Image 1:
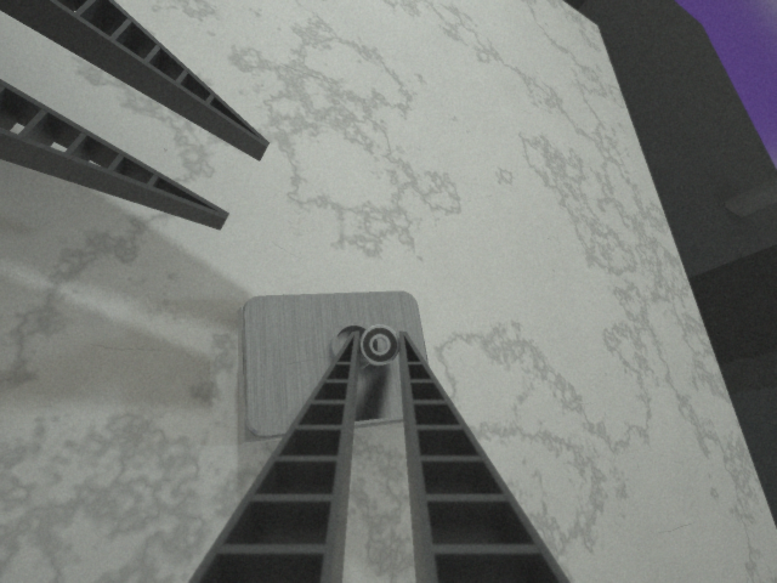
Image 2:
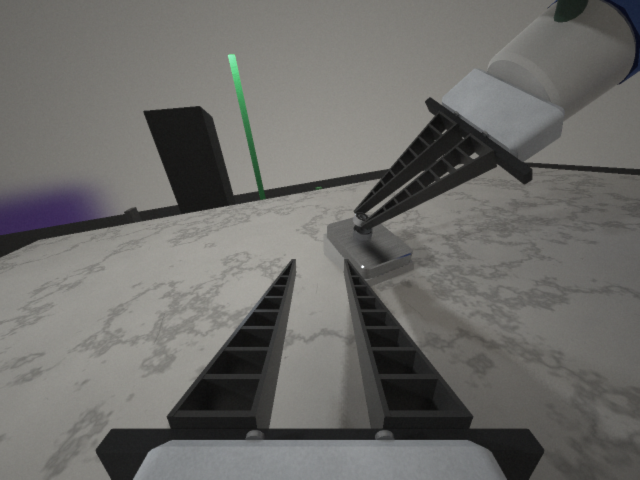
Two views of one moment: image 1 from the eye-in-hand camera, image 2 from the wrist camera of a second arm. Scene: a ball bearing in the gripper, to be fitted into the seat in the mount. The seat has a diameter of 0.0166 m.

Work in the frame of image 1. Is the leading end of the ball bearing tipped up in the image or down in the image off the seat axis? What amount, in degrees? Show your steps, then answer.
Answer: Leading end at (378, 345)
10 mm back along its center line: (380, 344)
If it were straight, that would be at (384, 338)
The difference has a component of 5.5 px down in the image
At about 2.44 px/mm, that's 5.5 / 2.44 = 2.3 mm
Its tail end leans asin(2.3 / 10) = 13° that way, so its leading end points up in the image
Answer: up, 13°
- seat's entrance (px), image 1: (355, 344)
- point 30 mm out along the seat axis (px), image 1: (371, 320)
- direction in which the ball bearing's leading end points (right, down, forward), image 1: [-0.10, 0.17, 0.98]
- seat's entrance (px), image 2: (363, 229)
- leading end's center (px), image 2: (360, 222)
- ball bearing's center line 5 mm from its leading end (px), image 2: (361, 218)
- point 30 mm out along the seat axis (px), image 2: (366, 202)
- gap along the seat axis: 2.5 mm
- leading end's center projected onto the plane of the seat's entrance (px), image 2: (359, 224)
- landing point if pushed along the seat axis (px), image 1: (376, 347)
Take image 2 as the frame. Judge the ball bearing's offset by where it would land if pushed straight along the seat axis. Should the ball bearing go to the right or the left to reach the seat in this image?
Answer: The right
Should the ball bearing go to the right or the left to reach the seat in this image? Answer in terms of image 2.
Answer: The right
